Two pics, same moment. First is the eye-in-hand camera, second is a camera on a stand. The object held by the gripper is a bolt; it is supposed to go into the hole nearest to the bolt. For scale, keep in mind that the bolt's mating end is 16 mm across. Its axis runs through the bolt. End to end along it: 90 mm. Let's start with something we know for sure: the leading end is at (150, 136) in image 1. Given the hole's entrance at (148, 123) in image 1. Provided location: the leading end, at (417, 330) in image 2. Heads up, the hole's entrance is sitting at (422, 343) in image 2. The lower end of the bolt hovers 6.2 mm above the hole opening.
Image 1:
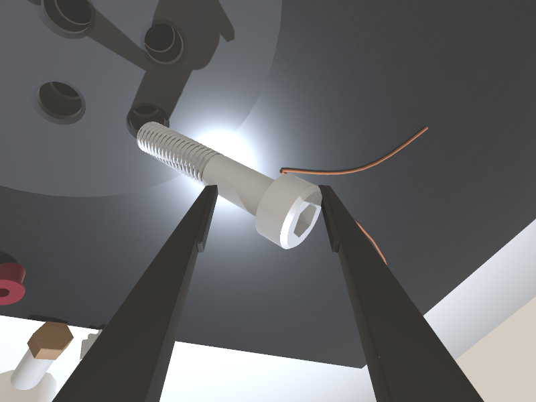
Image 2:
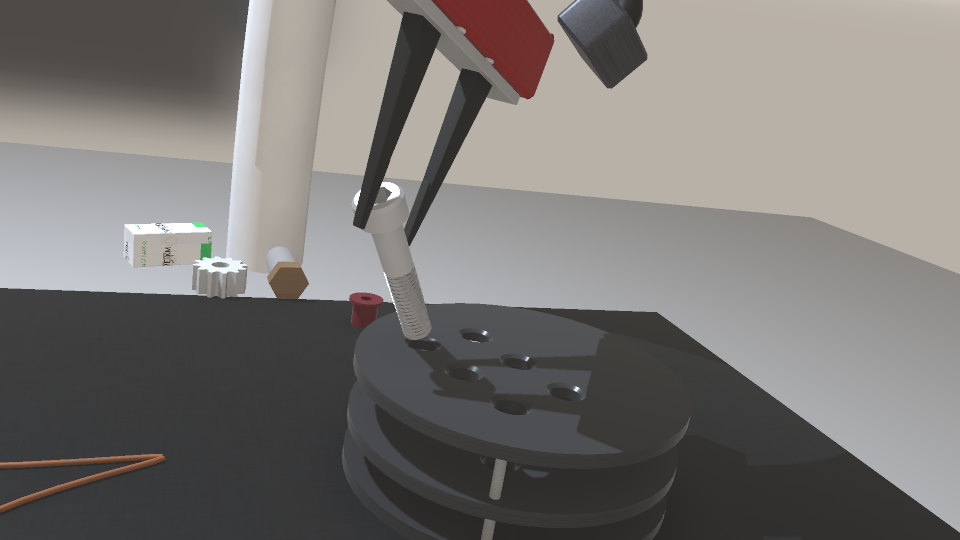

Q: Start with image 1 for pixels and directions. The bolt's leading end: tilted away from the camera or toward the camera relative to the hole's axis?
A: toward
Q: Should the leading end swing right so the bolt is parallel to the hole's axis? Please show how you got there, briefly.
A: Leading end at (150, 136)
50 mm back along its center line: (223, 176)
If it were straight, that would be at (160, 190)
The difference has a component of 66.6 px right
At about 2.64 px/mm, that's 66.6 / 2.64 = 25.2 mm
Its back end leans asin(25.2 / 50) = 30° that way, so its leading end points left
=> yes
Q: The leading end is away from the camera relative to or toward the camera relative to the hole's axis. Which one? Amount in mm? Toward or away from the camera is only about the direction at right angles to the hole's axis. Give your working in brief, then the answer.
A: Image 1: leading end at (150, 136), hole at (148, 123)
Image 2: leading end at (417, 330), hole at (422, 343)
Let g be the gap along the axis, d the offset away from image 1's camera, and s the offset to the right in image 1
s ≈ 0.0 mm
In image 1 it looks 6.4 mm out along the axis: 0.35 g + 0.94 d = 6.4
In image 2 it looks 6.6 mm out along the axis: 0.92 g + 0.21 d - 0.33 s = 6.6
Solving: g = 6.1 mm, d = 4.5 mm
=> 4.5 mm away
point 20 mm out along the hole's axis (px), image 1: (151, 139)
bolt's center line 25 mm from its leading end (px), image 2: (407, 296)
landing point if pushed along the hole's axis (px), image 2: (416, 340)
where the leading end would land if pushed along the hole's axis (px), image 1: (149, 132)
